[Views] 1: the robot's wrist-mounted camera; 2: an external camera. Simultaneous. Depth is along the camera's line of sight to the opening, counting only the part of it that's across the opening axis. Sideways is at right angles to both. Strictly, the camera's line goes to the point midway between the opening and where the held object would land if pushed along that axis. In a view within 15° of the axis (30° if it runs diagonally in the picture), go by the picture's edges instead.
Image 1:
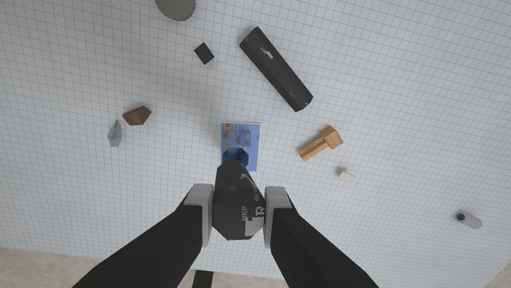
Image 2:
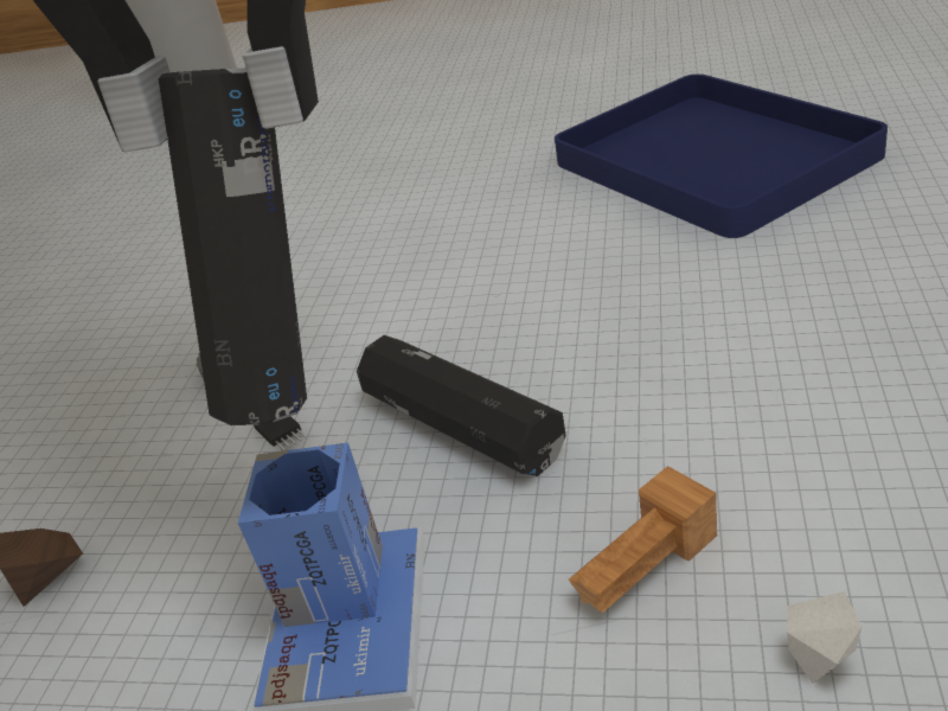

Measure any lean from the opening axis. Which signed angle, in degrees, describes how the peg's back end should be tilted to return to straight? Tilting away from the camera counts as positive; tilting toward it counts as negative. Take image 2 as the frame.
-16°
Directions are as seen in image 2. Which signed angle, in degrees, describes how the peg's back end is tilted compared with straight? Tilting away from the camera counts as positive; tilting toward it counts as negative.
+16°
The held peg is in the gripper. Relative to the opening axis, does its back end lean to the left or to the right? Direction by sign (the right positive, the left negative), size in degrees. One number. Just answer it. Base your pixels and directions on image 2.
+13
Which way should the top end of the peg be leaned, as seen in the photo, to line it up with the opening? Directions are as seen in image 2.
Left
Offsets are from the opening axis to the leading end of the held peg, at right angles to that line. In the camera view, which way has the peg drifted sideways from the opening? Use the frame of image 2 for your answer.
To the left
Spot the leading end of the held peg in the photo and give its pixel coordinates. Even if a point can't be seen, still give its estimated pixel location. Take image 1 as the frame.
[231, 173]
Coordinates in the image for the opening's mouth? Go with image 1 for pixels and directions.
[235, 159]
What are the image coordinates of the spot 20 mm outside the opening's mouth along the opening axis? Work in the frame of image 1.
[234, 168]
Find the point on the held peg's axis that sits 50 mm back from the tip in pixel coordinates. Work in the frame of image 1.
[234, 189]
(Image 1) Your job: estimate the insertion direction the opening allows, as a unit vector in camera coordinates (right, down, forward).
[-0.03, -0.41, 0.91]
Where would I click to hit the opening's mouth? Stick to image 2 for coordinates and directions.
[294, 481]
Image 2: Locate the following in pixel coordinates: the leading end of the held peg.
[259, 410]
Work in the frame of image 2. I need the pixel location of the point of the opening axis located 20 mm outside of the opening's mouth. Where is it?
[275, 431]
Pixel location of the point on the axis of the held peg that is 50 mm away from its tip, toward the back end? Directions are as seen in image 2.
[235, 235]
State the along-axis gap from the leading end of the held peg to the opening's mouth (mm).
28 mm
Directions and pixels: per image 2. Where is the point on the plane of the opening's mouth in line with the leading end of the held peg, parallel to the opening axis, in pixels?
[287, 482]
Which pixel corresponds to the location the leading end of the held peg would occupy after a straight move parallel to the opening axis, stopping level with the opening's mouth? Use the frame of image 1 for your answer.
[233, 159]
